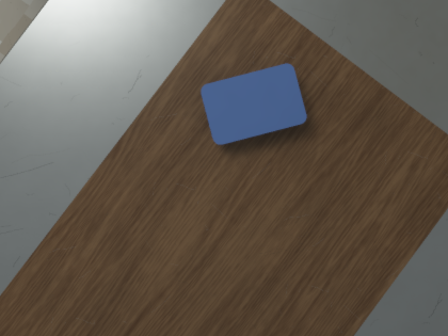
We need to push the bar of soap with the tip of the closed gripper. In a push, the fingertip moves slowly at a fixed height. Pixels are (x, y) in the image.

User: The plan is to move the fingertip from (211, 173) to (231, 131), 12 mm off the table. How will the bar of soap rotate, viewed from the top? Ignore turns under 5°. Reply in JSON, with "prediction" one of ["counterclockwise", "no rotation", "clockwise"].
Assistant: {"prediction": "clockwise"}
